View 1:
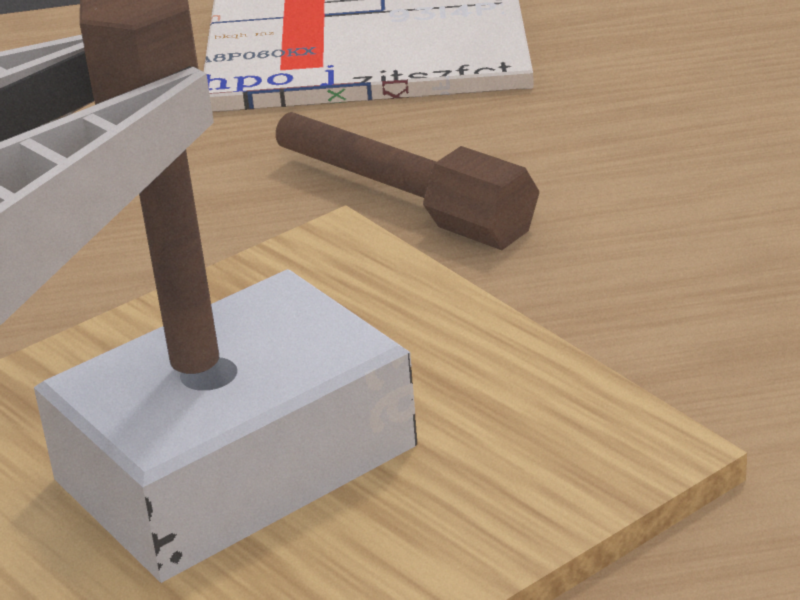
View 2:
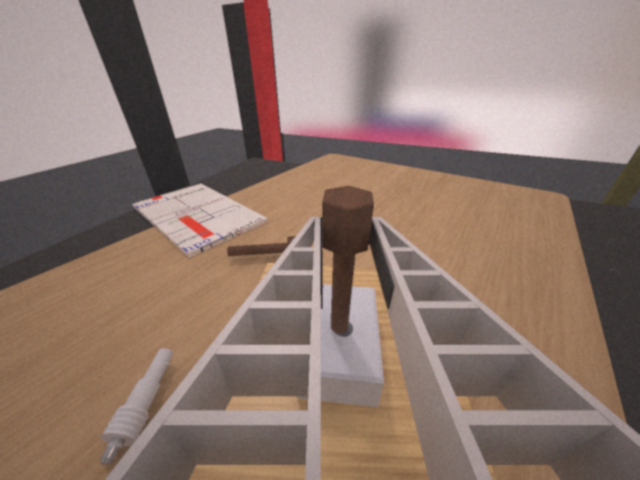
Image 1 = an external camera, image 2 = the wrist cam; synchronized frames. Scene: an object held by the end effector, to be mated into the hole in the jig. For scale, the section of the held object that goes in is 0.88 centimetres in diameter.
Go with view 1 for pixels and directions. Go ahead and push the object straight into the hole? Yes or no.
No. Shift the object 2 mm to the right and 1 mm toward the viewer. Then guide it straight in.
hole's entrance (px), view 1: (208, 373)
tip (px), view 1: (194, 360)
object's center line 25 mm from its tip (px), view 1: (174, 240)
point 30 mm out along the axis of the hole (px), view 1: (185, 226)
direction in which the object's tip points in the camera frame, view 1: [0.07, 0.82, 0.56]
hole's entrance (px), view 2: (343, 328)
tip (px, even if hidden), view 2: (339, 326)
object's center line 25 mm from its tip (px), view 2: (341, 289)
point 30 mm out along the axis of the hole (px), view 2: (346, 282)
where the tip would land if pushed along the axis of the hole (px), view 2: (339, 329)
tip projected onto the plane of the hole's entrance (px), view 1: (196, 371)
